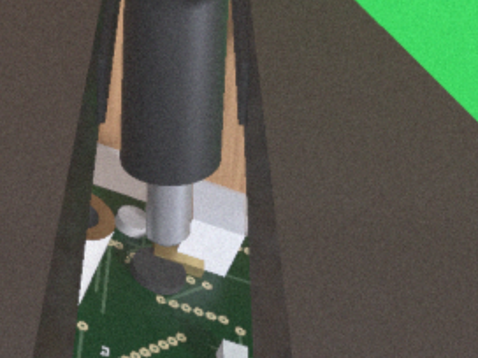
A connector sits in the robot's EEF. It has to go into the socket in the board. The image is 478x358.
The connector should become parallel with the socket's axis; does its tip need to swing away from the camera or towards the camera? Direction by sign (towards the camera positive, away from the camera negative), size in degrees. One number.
+3
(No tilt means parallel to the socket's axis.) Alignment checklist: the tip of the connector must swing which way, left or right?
left
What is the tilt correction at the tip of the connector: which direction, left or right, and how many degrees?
Left, 21°
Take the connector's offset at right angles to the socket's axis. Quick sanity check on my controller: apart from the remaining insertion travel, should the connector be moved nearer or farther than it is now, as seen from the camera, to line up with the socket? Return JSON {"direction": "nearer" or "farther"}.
{"direction": "farther"}
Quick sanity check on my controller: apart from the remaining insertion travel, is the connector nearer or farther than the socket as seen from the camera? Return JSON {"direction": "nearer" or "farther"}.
{"direction": "nearer"}
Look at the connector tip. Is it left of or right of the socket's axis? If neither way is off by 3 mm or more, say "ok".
Right
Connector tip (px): (167, 236)
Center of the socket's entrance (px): (77, 212)
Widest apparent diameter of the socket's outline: 47 px
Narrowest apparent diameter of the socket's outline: 28 px
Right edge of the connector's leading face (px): (183, 239)
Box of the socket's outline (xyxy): [54, 197, 99, 228]
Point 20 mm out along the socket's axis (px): (137, 81)
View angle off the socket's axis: 56°
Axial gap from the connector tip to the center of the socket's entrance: 4.0 mm
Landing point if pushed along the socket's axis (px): (155, 262)
